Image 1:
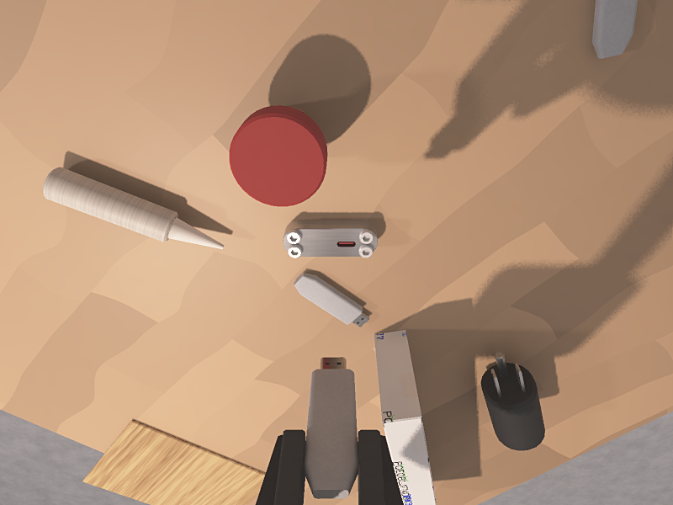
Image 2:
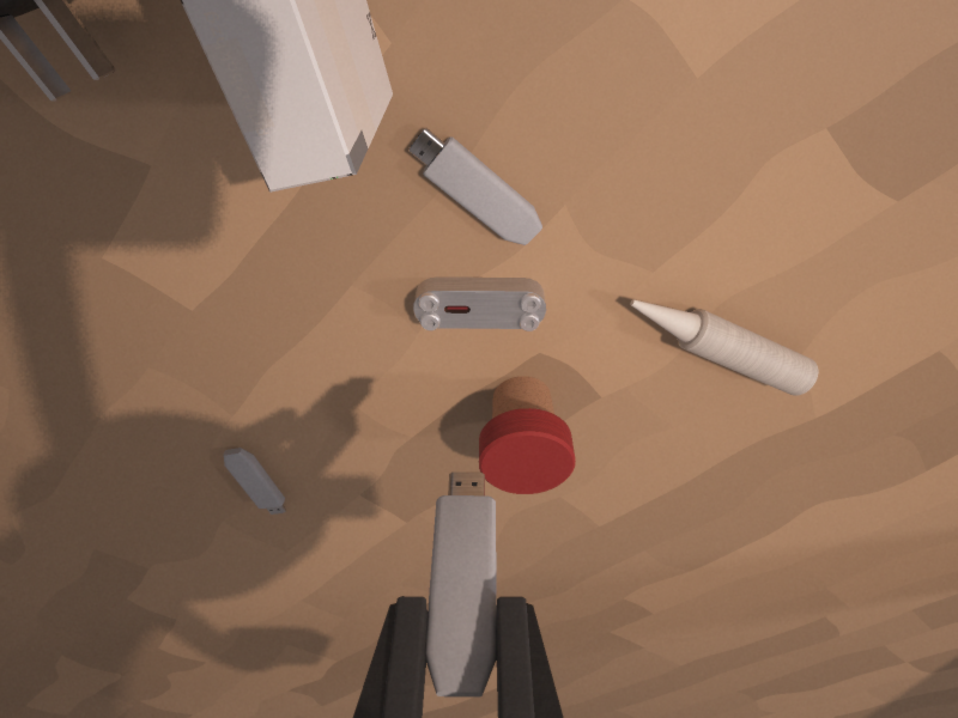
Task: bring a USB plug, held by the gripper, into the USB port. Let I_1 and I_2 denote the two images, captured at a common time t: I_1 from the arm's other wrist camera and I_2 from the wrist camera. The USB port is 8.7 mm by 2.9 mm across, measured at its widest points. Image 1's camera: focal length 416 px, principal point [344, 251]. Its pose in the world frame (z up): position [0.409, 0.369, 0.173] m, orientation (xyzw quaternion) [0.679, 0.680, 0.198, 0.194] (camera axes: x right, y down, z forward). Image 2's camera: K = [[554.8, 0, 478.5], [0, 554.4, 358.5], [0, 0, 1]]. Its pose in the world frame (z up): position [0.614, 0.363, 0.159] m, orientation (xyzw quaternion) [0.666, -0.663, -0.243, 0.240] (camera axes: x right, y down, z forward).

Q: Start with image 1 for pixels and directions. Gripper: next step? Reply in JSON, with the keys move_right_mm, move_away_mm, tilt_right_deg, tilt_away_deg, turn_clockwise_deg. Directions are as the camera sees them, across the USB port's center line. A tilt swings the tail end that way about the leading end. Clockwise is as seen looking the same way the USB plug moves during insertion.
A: {"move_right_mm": 4.8, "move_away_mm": -1.8, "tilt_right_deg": 0, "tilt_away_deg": 5, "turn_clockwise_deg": 0}
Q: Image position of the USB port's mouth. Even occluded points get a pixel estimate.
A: [346, 244]
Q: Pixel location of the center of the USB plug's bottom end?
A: [333, 359]
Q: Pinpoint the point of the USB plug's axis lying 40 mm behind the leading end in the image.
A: [331, 474]
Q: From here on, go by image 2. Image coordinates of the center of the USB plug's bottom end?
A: [466, 474]
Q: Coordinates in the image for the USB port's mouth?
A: [457, 309]
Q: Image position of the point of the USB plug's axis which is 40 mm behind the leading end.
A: [460, 663]
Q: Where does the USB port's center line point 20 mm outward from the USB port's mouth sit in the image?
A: [454, 347]
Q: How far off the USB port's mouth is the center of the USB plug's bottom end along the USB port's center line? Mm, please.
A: 69 mm
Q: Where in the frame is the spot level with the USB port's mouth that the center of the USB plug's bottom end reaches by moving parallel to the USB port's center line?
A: [471, 305]
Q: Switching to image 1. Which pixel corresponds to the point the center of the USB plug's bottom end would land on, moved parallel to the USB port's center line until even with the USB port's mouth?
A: [336, 247]
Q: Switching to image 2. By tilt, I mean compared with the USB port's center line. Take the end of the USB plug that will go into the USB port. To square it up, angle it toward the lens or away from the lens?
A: Away from the lens
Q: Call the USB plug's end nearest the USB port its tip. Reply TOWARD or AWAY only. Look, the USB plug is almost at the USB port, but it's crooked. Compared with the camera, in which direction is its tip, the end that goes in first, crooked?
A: TOWARD
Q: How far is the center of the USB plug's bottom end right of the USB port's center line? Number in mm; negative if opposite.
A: +5
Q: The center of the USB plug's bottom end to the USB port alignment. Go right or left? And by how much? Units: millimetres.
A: left, 5 mm
